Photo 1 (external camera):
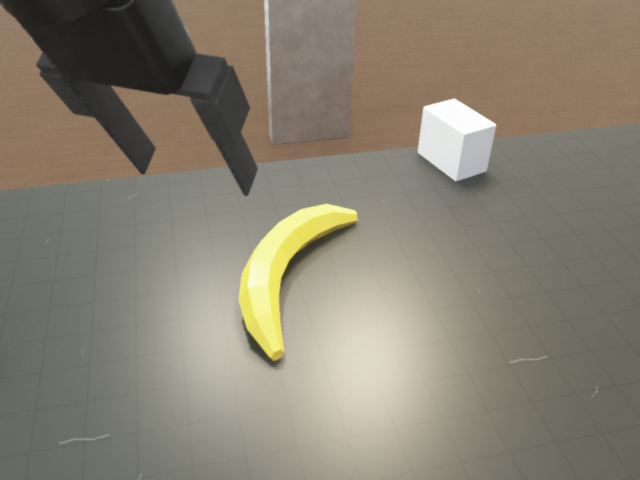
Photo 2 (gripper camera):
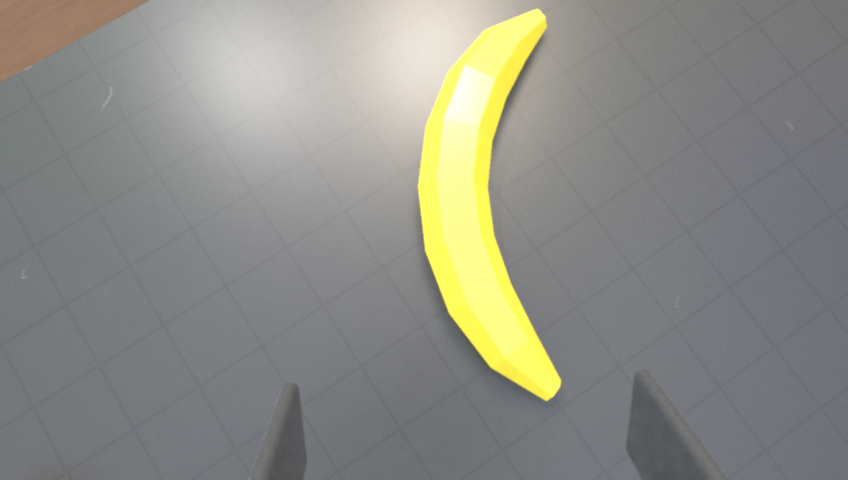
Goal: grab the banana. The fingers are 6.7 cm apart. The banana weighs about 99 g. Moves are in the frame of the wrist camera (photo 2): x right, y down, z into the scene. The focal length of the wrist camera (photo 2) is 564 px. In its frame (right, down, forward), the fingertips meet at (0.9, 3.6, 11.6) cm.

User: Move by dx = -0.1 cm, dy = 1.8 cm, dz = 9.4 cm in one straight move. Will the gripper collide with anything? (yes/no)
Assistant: no
